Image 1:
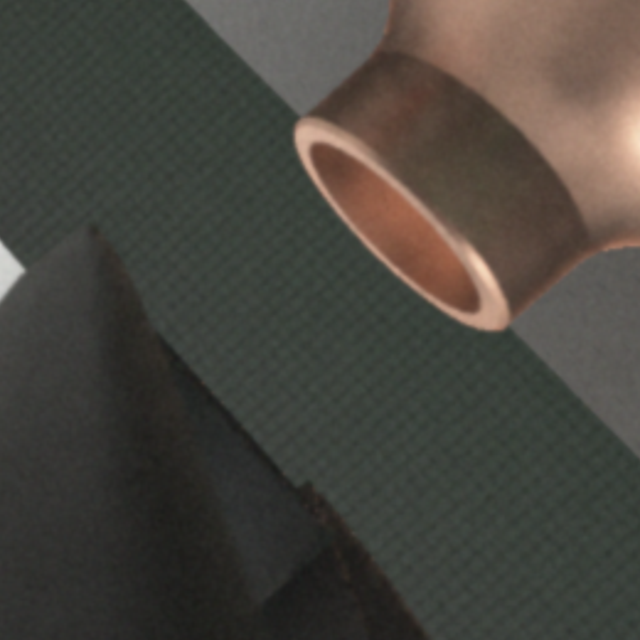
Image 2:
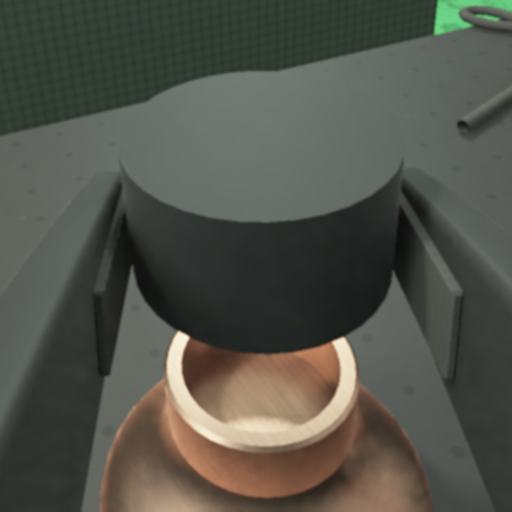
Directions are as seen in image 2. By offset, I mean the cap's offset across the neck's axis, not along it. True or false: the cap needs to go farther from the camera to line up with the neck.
True
